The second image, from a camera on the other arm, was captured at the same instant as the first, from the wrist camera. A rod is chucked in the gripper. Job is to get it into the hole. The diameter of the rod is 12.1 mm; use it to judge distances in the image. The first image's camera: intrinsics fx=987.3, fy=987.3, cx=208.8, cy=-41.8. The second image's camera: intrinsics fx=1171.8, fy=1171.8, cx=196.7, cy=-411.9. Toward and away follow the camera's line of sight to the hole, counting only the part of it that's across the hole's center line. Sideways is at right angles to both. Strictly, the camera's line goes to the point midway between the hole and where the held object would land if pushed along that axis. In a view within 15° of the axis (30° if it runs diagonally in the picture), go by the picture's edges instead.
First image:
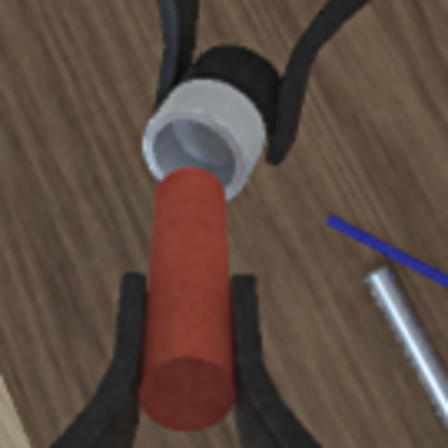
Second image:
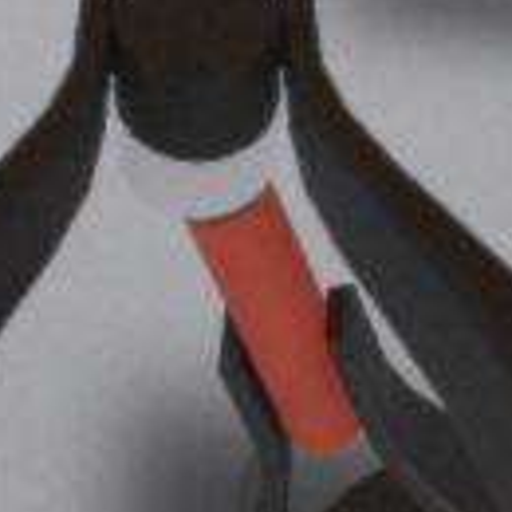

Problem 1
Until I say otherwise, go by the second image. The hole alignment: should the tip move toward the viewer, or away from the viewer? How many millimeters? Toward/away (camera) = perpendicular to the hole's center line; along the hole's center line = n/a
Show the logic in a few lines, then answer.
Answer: The second image: tip at x=220, y=183, hole at x=197, y=143
The first image: tip at x=189, y=198, hole at x=193, y=157
Let g be the gap along the axis, d the offset away from the second image's camera, and s the offset to the right in the second image
s ≈ 2.9 mm
In the second image it looks 4.6 mm out along the axis: 0.6 g - 0.8 d + 0.01 s = 4.6
In the first image it looks 6.0 mm out along the axis: 0.66 g + 0.7 d - 0.26 s = 6.0
Solving: g = 9.1 mm, d = 1.1 mm
Answer: toward, 1.1 mm
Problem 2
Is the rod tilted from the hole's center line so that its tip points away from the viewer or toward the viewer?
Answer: away
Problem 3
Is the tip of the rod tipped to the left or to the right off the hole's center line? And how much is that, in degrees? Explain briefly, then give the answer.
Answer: Tip at x=220, y=183
30 mm back along its center line: x=295, y=341
If it were straight, that would be at x=218, y=323
The difference has a component of 75.7 px to the right
At about 7.31 px/mm, that's 75.7 / 7.31 = 10.4 mm
Its tail end leans asin(10.4 / 30) = 20° that way, so its tip points to the left
Answer: left, 20°
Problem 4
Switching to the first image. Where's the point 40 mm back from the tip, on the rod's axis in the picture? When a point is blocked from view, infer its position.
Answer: x=187, y=376
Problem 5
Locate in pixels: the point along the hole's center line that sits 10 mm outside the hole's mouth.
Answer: x=172, y=191
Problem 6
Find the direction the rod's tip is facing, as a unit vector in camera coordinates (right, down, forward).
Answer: [-0.01, -0.35, 0.94]
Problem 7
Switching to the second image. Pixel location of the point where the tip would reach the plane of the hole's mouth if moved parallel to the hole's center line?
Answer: x=221, y=136
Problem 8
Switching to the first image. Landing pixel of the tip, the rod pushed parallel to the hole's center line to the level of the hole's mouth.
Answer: x=208, y=167
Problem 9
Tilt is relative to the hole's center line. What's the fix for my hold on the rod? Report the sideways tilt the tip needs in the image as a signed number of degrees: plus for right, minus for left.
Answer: 17°
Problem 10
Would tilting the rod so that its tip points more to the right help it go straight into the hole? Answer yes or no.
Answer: yes
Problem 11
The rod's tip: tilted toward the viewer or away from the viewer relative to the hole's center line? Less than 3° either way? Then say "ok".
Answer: away
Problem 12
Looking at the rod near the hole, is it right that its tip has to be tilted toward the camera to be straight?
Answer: Yes
